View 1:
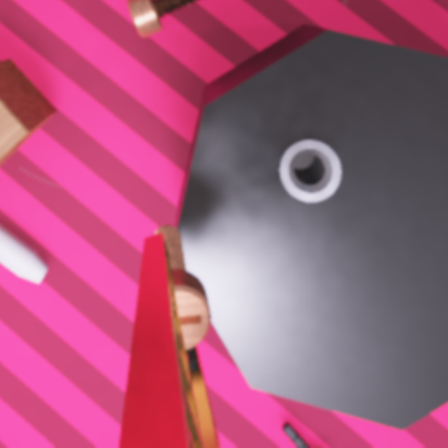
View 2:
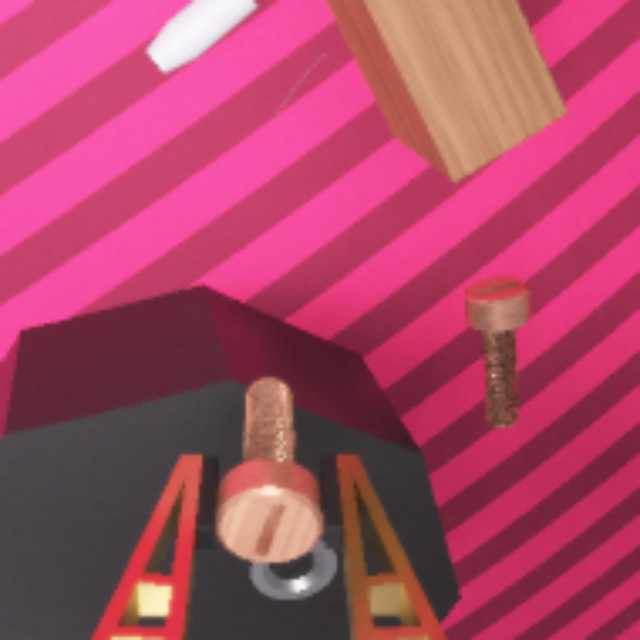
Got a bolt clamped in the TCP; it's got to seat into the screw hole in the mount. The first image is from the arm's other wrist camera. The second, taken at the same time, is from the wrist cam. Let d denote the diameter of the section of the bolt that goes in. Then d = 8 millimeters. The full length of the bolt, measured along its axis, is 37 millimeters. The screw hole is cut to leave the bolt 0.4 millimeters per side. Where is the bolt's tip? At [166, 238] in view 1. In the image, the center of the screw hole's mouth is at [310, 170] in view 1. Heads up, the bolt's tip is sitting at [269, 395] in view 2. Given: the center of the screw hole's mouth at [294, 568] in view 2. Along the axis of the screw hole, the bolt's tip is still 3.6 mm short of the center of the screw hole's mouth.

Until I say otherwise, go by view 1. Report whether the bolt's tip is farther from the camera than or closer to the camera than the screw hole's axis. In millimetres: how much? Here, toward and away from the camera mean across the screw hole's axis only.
farther, 10.9 mm

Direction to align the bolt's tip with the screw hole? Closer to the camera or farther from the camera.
closer

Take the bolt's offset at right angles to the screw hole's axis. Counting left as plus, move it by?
-42.7 mm

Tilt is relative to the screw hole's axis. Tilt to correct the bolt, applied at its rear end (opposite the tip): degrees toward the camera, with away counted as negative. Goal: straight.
9°

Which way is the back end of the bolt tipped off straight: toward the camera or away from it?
The back end is tipped away from the camera.

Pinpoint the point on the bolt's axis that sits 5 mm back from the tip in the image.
[167, 247]

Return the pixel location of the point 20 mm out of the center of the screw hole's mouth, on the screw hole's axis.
[323, 191]

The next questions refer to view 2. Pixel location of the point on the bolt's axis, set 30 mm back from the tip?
[269, 499]

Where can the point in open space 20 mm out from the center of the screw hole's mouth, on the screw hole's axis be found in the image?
[316, 631]

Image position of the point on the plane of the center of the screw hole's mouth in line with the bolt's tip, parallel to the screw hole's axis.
[266, 386]

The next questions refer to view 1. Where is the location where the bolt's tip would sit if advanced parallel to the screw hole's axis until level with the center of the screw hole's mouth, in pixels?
[167, 233]
